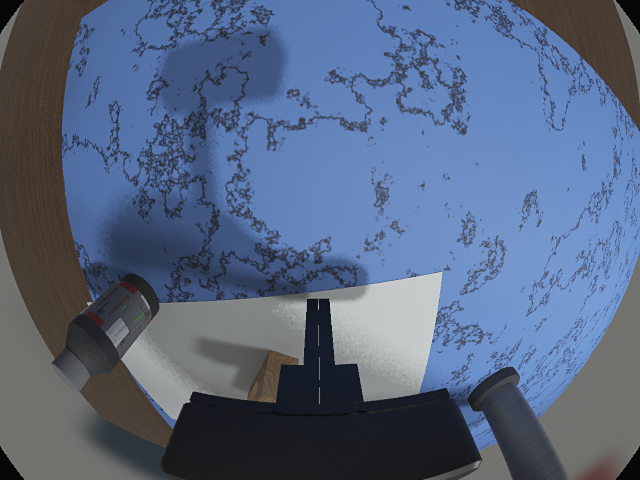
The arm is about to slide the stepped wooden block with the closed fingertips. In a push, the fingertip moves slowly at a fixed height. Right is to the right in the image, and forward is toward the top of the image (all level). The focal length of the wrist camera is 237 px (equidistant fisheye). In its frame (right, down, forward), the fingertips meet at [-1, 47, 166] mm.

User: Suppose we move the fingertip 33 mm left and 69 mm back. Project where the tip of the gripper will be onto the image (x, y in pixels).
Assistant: [282, 365]

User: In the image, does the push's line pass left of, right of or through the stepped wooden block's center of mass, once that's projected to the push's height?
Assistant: Through it

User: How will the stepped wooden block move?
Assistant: It slides along with almost no turn.

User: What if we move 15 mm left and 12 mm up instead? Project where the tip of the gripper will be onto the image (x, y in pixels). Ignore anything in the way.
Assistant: [295, 316]

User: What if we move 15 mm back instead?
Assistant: [318, 321]

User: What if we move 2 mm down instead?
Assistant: [318, 304]
